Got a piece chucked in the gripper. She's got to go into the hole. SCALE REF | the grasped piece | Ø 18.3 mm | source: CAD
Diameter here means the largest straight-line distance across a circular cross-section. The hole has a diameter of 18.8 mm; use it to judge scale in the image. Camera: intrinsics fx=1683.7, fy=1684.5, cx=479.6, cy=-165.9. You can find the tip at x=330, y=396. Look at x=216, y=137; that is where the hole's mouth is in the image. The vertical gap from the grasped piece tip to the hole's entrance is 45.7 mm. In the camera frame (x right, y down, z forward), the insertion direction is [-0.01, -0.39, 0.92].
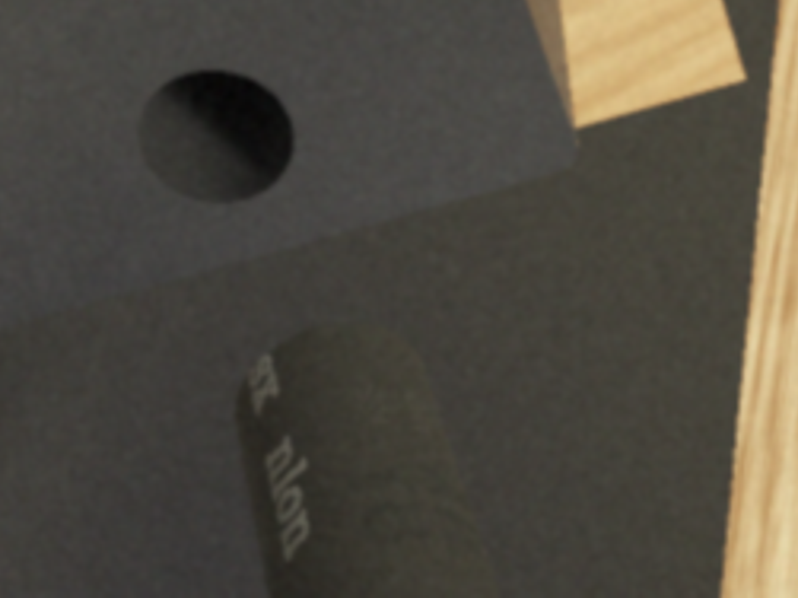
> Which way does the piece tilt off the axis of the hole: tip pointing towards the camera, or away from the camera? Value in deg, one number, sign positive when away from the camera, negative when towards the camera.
-1
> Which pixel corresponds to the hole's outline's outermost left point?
x=138, y=126
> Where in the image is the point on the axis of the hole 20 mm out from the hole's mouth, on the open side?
x=192, y=239
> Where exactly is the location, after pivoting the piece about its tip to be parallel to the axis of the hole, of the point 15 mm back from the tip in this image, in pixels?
x=318, y=516
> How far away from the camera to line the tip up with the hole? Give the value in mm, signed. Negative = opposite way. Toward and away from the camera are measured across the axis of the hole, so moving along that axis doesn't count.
4
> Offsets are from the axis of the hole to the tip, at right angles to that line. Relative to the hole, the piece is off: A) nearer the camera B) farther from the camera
A
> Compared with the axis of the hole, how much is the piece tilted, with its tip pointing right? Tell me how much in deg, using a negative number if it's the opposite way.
-15
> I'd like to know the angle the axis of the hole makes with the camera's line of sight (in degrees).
34
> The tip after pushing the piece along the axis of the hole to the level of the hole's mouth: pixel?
x=356, y=131
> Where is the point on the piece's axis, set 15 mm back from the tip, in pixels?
x=362, y=519
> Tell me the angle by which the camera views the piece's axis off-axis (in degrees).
45
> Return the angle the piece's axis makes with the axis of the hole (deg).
15
